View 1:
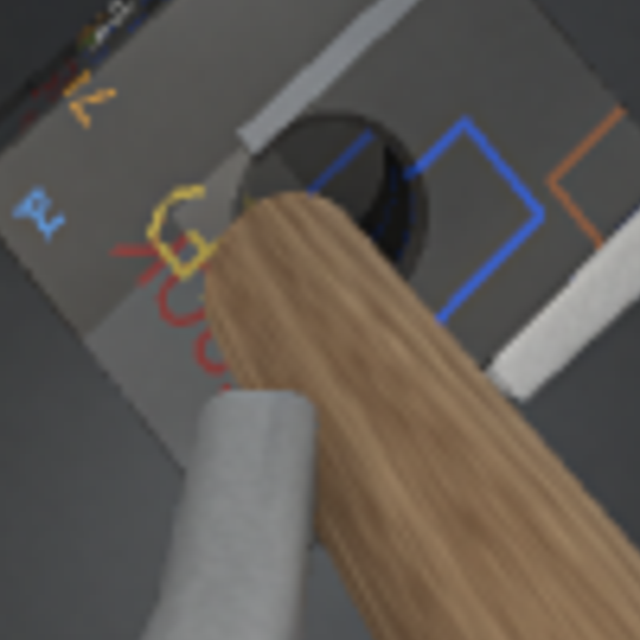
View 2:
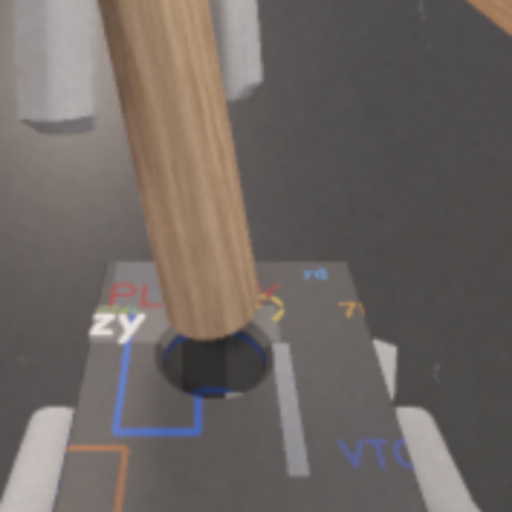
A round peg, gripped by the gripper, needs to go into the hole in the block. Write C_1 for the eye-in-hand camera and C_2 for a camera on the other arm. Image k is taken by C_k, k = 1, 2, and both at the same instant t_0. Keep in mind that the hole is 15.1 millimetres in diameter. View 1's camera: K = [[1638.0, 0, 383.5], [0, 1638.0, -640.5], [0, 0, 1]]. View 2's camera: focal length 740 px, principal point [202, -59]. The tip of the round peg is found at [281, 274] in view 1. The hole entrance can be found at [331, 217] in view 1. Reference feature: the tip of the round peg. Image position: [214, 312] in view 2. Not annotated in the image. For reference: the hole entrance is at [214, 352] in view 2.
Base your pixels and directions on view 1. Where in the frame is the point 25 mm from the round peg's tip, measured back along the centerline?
[369, 403]

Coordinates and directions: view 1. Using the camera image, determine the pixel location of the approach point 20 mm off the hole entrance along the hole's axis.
[358, 291]

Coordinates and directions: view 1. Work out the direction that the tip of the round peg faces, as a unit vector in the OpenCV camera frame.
[-0.31, 0.15, 0.94]

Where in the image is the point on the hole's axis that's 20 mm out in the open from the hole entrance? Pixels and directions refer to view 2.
[214, 223]

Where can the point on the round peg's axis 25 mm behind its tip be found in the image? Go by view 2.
[186, 168]

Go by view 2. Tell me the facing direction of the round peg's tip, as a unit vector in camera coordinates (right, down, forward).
[0.17, 0.95, 0.27]

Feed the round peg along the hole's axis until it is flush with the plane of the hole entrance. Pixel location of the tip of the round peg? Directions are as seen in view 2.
[214, 324]

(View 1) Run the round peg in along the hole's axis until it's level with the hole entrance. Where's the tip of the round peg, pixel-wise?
[279, 267]

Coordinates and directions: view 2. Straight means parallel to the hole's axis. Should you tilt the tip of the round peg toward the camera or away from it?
toward

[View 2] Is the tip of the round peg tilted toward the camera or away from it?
away

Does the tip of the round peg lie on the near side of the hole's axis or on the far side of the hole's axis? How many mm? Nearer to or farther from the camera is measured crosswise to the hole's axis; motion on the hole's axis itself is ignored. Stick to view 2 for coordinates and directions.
6 mm to the far side

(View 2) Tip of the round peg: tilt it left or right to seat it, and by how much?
Left by 9°
